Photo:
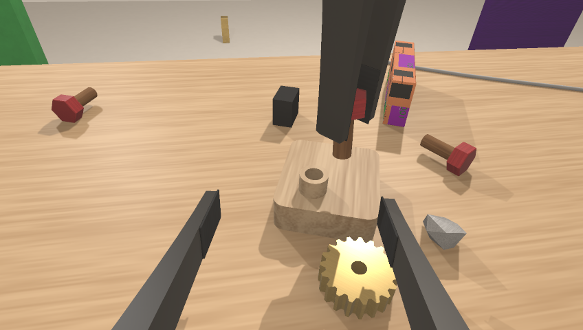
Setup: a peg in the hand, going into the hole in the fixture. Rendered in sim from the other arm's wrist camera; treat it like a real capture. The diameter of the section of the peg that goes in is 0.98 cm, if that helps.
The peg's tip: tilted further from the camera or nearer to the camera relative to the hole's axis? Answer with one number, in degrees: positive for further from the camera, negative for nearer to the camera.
-5
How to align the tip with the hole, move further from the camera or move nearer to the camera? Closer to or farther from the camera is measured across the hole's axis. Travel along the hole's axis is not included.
Nearer
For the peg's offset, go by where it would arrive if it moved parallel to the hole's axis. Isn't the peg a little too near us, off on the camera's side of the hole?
No
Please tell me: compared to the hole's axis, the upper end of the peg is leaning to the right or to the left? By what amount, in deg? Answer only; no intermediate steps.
Left, 4°
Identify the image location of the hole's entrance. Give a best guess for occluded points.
(314, 174)
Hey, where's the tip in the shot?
(341, 154)
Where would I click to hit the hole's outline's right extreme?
(323, 175)
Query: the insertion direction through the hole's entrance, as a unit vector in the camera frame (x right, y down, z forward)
[-0.03, 0.78, 0.62]
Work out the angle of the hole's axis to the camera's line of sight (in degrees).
50°
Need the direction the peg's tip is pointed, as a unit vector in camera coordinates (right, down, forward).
[0.02, 0.84, 0.54]
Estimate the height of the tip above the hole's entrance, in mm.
12.3 mm
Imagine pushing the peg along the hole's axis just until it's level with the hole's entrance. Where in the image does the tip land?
(339, 172)
